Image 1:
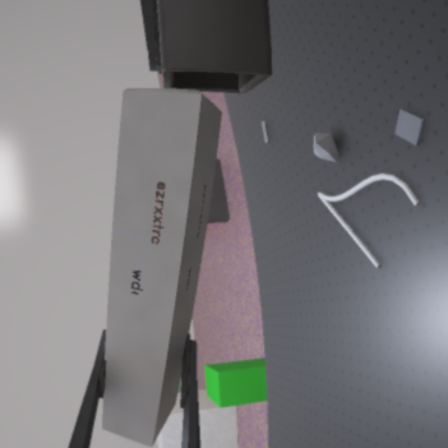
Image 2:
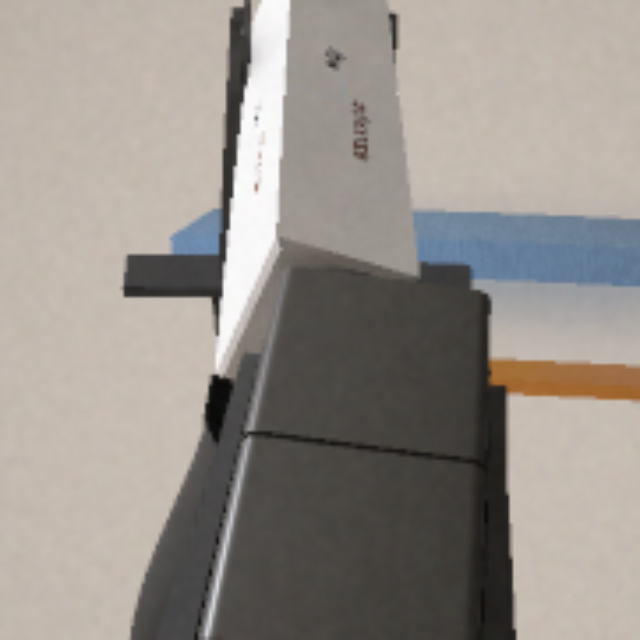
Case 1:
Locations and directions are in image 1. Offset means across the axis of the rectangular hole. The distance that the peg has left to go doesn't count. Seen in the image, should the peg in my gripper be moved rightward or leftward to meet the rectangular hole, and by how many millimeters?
Rightward, 10.7 mm
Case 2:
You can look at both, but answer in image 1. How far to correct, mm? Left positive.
-10.7 mm
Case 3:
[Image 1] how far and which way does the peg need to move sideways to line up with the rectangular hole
10.7 mm right
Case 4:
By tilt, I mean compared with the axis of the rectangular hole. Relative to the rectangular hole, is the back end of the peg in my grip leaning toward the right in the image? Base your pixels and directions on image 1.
No
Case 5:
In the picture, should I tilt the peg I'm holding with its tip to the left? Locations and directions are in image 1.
Yes
